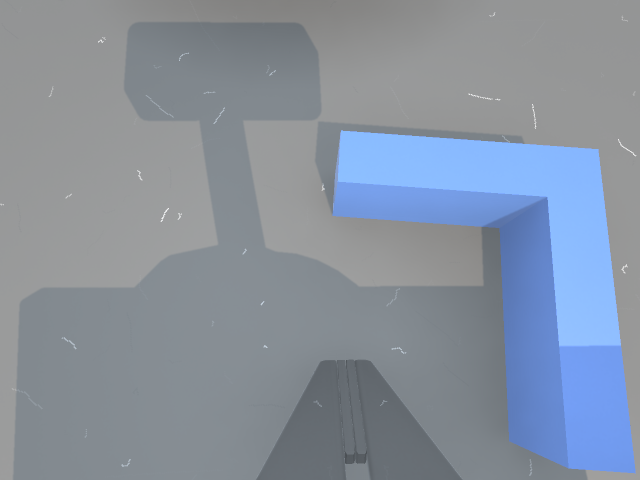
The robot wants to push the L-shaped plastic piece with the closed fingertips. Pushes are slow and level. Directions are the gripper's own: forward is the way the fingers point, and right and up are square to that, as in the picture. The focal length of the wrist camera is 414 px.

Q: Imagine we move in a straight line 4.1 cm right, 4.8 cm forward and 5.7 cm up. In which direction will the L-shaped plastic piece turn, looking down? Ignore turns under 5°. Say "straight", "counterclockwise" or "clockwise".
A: clockwise
